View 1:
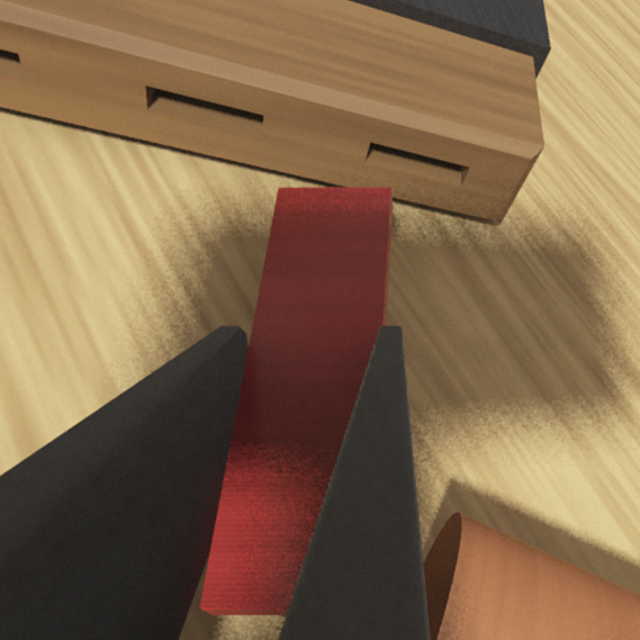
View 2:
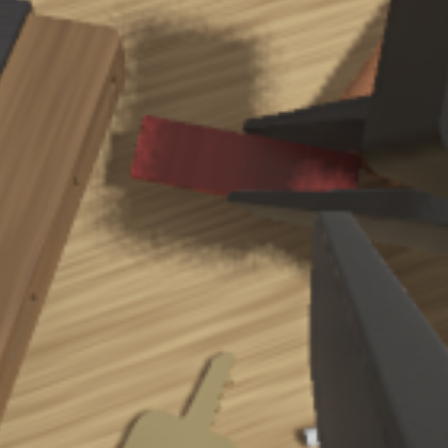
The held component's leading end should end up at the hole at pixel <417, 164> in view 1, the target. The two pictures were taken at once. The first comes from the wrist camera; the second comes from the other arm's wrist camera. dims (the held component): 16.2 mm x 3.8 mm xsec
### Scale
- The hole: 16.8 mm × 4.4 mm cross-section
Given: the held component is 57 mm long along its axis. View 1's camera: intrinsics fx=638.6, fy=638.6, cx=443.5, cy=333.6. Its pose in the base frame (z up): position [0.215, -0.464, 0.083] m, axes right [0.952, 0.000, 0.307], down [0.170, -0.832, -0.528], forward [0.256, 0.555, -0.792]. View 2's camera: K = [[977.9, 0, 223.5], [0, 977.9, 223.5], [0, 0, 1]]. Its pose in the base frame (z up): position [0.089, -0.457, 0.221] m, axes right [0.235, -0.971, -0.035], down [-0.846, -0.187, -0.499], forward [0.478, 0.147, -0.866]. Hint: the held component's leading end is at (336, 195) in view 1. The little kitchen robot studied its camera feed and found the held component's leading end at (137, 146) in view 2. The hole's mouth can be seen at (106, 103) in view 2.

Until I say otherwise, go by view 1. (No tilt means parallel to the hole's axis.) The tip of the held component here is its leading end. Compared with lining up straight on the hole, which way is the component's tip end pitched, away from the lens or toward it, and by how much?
Toward the lens, 2°
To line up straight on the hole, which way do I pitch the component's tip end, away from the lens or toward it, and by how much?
Away from the lens, 2°
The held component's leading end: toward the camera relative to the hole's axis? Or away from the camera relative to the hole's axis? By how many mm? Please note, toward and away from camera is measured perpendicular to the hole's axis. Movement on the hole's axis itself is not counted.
3.7 mm toward
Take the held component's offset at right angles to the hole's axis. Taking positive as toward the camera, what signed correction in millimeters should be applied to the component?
-3.7 mm
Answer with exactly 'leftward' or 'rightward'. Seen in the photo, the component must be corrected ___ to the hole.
rightward
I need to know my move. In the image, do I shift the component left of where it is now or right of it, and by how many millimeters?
Right of it, 12.0 mm
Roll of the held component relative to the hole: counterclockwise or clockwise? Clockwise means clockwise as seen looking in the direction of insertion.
Counterclockwise
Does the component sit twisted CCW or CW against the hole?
It sits twisted 18° CCW.
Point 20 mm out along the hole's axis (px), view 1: (414, 257)
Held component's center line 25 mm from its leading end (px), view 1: (319, 341)
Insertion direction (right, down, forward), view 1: [0.00, -0.83, 0.56]
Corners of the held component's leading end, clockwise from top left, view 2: (144, 114), (146, 119), (131, 178), (129, 174)
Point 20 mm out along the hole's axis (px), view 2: (178, 116)
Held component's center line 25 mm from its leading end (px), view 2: (232, 164)
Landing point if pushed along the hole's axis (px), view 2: (91, 138)
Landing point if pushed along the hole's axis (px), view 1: (344, 138)
